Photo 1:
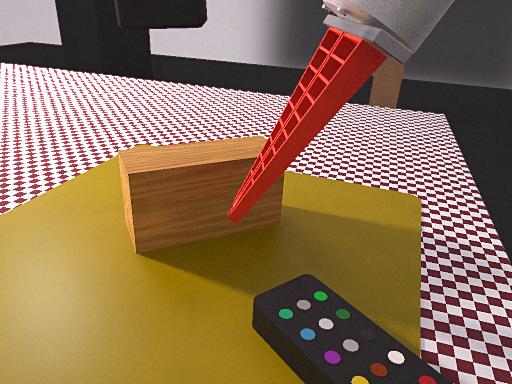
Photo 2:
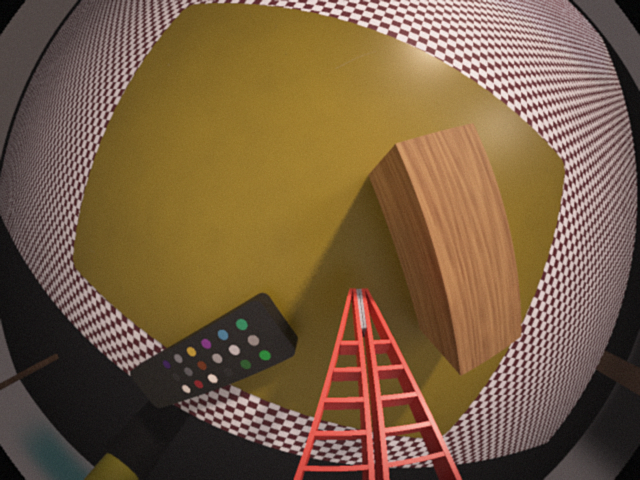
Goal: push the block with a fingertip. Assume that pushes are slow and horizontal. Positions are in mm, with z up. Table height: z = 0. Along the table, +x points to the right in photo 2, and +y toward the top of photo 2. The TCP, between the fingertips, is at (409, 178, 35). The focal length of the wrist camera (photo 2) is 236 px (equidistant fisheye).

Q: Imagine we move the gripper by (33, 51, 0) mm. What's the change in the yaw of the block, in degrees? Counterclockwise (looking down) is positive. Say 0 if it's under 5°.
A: -22
